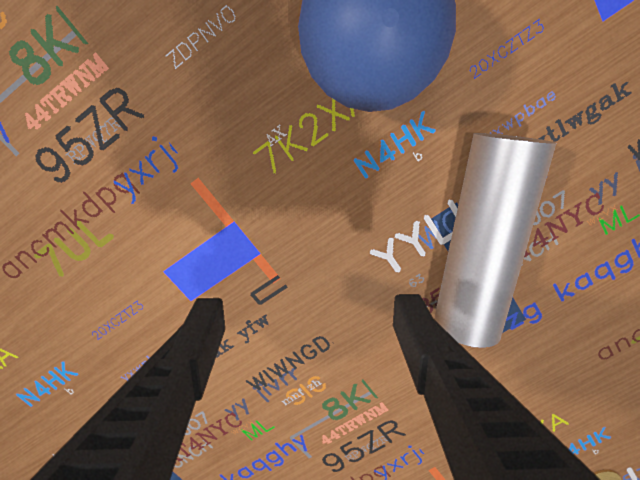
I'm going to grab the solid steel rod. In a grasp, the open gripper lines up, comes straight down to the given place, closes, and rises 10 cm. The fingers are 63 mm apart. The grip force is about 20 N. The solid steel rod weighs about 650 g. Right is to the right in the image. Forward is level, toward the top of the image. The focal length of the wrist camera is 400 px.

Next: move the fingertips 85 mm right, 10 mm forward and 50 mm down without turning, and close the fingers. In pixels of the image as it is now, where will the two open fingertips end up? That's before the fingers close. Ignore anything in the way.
(418, 240) and (545, 238)

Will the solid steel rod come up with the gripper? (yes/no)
yes

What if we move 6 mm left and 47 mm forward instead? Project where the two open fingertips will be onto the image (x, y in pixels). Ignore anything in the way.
(193, 191) and (383, 189)

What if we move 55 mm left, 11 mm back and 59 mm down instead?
(140, 274) and (263, 272)

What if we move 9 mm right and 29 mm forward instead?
(243, 240) and (424, 237)

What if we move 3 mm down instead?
(225, 310) and (391, 307)

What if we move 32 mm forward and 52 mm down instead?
(240, 196) and (374, 195)

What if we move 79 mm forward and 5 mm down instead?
(206, 87) and (406, 87)
